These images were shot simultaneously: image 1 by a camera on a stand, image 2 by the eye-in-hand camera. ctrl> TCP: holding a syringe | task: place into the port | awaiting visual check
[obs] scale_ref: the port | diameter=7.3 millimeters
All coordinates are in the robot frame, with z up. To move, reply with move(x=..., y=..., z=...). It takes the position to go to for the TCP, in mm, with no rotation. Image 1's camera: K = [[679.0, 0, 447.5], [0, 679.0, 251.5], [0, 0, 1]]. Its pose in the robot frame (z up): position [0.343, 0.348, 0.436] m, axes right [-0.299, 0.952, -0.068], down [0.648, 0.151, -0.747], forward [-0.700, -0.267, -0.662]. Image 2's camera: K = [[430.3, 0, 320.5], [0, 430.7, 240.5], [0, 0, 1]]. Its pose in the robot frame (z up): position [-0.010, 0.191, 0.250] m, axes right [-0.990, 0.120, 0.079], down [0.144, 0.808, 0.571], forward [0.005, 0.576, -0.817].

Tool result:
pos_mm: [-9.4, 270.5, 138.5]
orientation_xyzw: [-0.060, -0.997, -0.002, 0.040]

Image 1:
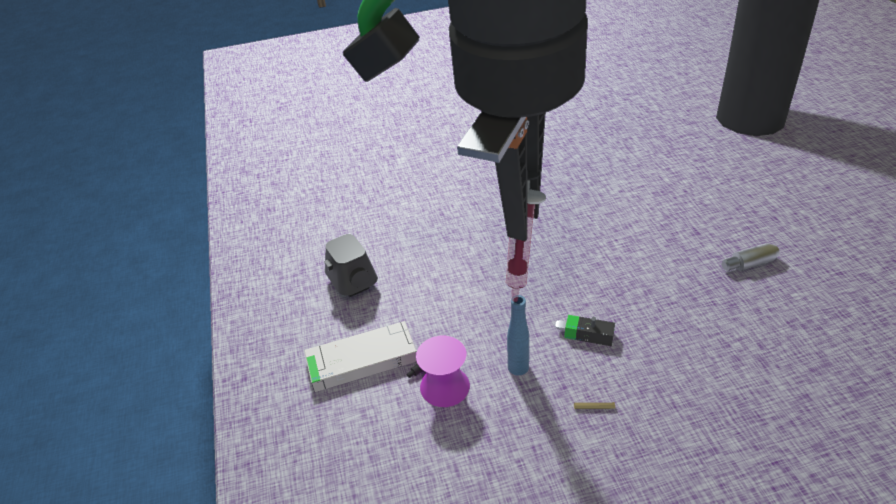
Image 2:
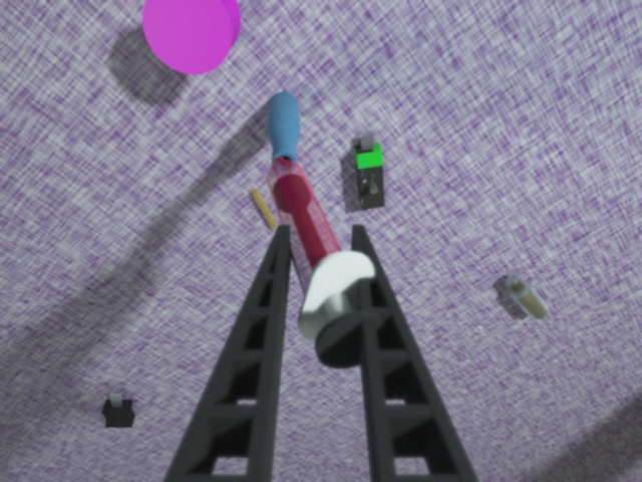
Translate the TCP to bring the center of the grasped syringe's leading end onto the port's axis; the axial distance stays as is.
move(x=-11.5, y=272.8, z=138.5)
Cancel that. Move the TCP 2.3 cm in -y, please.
move(x=-9.4, y=247.5, z=138.5)
